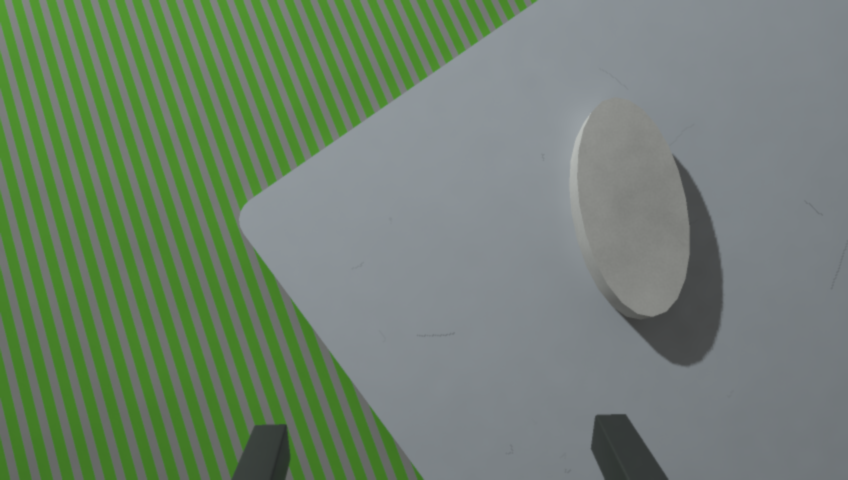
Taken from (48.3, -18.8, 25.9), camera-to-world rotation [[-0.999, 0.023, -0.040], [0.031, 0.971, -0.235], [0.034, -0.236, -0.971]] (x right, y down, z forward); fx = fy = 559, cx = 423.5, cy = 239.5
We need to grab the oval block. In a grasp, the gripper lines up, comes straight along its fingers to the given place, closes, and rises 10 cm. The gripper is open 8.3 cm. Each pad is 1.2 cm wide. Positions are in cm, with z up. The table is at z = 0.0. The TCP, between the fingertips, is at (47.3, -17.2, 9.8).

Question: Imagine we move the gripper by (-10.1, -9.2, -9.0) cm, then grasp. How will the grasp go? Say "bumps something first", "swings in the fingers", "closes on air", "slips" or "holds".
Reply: holds
